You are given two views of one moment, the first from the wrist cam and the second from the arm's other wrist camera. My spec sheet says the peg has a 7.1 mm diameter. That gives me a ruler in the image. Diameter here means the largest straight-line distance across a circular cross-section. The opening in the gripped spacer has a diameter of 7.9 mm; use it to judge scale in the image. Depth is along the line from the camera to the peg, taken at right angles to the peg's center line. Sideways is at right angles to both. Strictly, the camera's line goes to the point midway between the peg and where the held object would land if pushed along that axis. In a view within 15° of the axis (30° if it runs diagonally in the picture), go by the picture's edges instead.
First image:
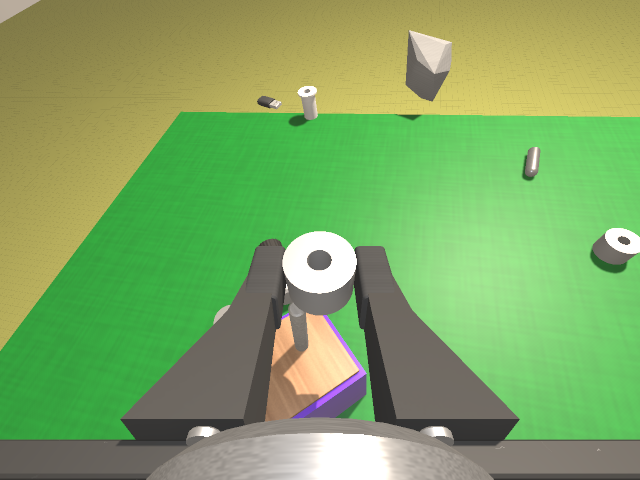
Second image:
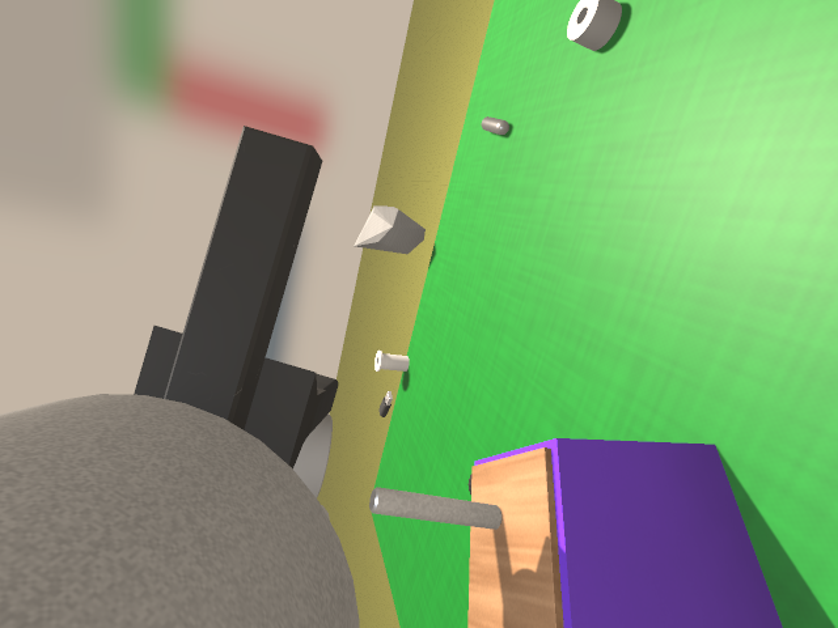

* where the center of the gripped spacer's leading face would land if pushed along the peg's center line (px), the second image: (381, 467)
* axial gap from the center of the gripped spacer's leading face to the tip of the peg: 17.7 mm
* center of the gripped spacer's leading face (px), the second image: (321, 457)
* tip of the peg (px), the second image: (372, 499)

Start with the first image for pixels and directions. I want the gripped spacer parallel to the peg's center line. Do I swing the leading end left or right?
left

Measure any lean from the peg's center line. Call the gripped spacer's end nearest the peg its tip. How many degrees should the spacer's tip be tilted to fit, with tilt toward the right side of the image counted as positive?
-2°
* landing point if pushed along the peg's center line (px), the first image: (320, 307)
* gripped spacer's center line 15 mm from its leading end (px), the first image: (319, 262)

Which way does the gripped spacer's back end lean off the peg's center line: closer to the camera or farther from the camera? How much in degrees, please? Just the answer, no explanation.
closer, 1°

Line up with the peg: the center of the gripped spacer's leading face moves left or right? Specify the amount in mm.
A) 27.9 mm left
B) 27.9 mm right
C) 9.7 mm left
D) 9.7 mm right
C

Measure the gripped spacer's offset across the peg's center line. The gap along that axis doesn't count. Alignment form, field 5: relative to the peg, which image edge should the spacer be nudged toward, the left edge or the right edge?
Left edge
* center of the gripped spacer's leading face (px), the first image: (320, 285)
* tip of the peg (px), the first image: (296, 307)
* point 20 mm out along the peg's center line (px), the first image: (293, 282)
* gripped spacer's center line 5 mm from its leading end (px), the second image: (303, 455)

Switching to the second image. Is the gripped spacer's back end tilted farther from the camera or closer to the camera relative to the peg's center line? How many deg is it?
closer, 1°

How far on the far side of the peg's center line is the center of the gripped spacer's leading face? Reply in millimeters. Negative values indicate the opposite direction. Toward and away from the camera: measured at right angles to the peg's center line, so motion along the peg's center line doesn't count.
-3.9

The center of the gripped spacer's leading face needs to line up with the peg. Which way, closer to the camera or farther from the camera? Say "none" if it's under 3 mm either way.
farther
